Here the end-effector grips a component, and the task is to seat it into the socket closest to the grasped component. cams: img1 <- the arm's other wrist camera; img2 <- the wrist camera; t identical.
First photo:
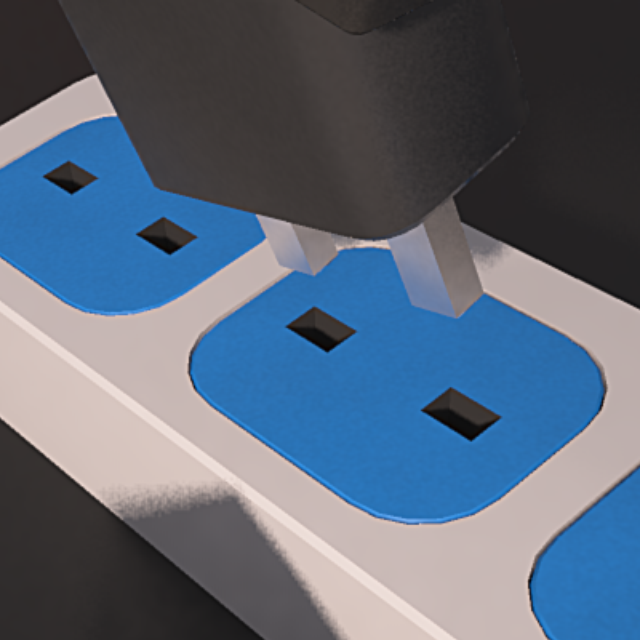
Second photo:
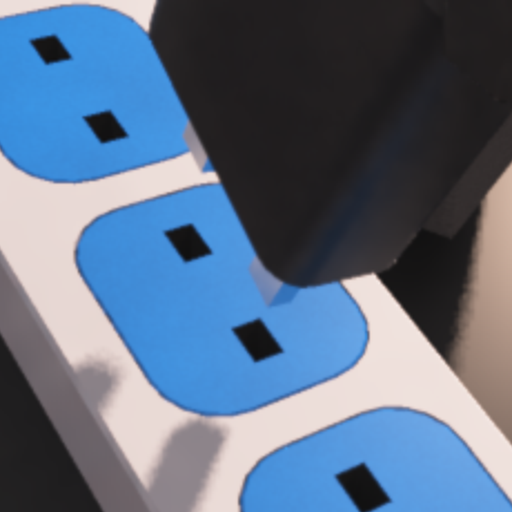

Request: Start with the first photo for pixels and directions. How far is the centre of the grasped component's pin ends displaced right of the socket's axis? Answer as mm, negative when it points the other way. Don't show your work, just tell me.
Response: -1.4

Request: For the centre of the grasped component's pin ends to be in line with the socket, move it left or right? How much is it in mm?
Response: right, 1.4 mm

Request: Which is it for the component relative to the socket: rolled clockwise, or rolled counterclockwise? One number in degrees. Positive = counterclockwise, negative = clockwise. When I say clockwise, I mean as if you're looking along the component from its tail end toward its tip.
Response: -1

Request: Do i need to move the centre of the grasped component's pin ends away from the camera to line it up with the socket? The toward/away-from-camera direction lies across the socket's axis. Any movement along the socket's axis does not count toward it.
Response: yes

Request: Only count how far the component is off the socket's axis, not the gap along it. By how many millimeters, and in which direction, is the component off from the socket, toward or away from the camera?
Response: 0.8 mm toward the camera

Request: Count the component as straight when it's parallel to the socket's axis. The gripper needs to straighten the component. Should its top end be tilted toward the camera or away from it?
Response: toward

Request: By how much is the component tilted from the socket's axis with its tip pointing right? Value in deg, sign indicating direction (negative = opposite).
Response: 18
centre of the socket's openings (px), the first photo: (387, 369)
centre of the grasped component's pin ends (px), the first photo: (375, 281)
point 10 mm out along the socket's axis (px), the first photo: (388, 302)
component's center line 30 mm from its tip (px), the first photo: (271, 23)
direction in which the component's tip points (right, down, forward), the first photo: [0.44, 0.64, 0.63]
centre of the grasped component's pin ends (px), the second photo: (235, 220)
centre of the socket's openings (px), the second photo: (222, 290)
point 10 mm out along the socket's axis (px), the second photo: (223, 240)
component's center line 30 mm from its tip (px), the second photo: (315, 64)
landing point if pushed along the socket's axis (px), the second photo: (232, 289)
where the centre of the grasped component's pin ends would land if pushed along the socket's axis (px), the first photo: (375, 374)

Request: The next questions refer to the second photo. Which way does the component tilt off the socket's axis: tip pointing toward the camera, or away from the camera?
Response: away

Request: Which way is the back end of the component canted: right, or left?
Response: It's canted right.

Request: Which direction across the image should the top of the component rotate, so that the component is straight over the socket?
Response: Left
